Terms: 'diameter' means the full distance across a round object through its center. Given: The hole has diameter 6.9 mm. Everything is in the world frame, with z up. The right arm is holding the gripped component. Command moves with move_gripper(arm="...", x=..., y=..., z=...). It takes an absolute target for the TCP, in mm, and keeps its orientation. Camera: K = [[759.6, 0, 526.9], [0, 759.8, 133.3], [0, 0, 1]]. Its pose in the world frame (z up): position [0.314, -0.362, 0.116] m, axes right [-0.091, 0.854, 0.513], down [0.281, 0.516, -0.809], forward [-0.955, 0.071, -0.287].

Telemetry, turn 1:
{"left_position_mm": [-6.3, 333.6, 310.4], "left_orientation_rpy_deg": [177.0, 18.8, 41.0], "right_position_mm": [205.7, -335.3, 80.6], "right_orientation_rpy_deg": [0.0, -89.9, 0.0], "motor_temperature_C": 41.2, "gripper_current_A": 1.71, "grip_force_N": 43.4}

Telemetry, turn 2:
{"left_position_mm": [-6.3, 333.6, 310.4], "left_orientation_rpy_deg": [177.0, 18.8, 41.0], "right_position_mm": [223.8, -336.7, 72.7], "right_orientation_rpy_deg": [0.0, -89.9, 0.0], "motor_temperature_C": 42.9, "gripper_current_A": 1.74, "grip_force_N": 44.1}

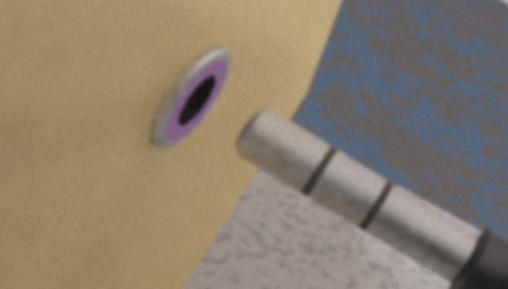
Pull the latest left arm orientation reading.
[177.0, 18.8, 41.0]
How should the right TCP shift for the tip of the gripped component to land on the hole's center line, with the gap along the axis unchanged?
move_gripper(arm="right", x=223.3, y=-336.7, z=72.2)
